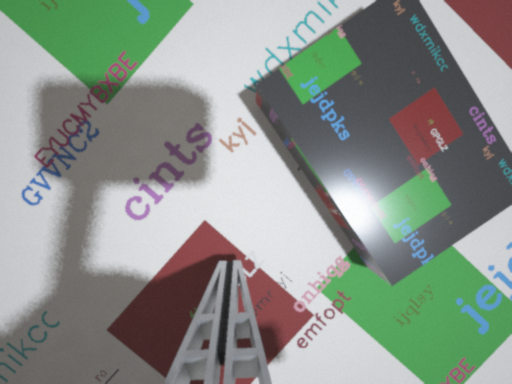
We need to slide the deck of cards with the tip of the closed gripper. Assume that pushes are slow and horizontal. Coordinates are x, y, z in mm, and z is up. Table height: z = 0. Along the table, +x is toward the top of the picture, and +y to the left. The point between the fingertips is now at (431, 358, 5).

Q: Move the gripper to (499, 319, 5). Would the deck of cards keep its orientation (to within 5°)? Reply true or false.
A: false

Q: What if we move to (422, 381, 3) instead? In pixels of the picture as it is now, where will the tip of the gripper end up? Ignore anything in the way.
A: (181, 286)

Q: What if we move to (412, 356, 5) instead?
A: (235, 308)

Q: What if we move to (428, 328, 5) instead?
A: (295, 273)
